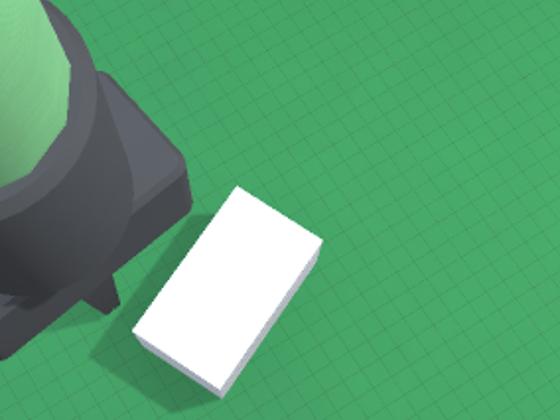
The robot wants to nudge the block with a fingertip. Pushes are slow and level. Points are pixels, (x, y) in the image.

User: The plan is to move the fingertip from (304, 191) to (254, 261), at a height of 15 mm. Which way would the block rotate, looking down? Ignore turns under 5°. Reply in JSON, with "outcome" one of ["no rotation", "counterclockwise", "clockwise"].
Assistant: {"outcome": "no rotation"}
